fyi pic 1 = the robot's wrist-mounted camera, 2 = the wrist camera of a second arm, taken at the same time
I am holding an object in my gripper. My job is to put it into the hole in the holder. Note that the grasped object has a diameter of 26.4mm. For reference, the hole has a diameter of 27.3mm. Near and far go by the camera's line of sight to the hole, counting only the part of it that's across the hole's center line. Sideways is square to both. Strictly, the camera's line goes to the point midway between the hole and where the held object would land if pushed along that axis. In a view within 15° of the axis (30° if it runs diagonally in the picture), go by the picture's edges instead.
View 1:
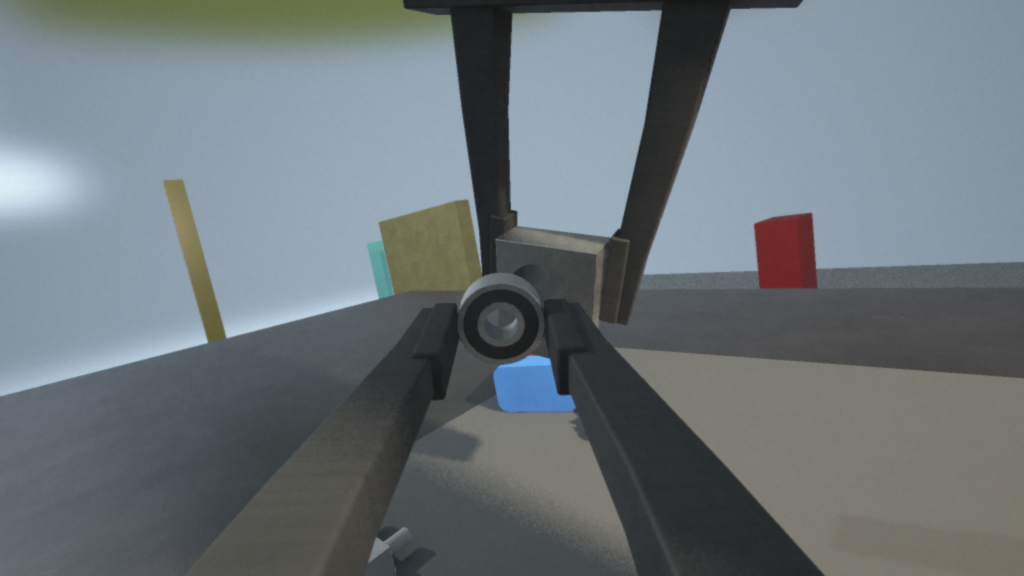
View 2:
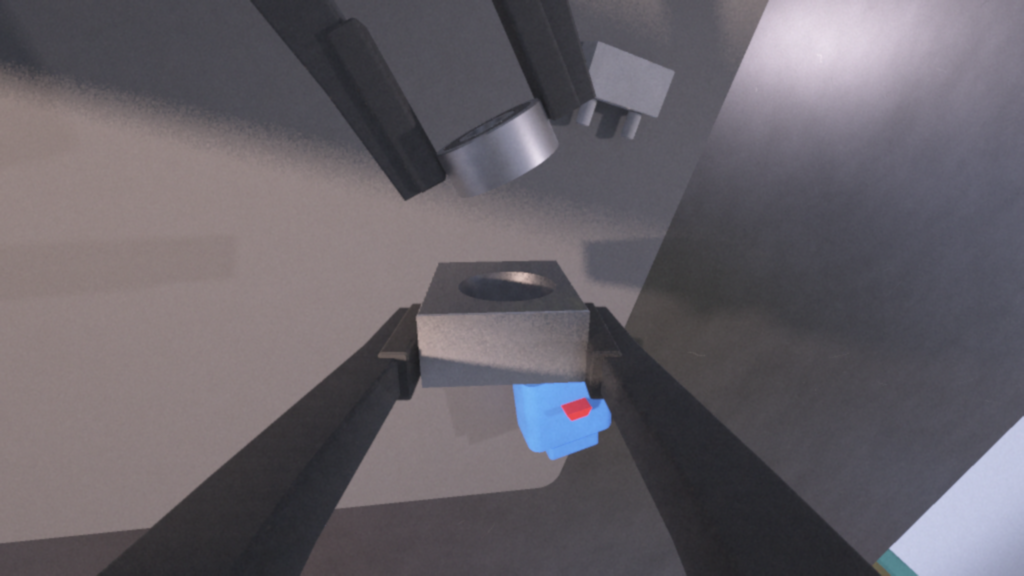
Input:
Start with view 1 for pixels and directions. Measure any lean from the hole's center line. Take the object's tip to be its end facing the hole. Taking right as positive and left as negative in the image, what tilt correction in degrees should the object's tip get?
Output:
15°

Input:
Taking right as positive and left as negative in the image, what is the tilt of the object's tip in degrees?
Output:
-15°

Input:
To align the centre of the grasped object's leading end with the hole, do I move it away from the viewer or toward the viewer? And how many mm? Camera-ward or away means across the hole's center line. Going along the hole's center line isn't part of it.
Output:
away, 7.1 mm

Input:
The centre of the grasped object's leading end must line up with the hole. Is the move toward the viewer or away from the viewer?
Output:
away

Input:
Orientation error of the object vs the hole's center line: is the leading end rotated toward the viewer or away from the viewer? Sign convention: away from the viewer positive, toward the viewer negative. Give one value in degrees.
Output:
24
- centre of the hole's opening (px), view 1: (538, 297)
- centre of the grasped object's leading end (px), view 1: (501, 312)
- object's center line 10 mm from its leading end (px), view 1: (501, 324)
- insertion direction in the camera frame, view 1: [0.44, -0.39, 0.81]
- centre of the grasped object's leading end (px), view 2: (507, 168)
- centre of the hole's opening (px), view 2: (507, 285)
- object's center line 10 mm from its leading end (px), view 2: (487, 129)
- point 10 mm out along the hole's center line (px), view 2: (507, 250)
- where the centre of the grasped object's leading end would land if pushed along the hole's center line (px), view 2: (508, 295)
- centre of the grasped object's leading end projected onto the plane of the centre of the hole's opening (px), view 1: (539, 276)
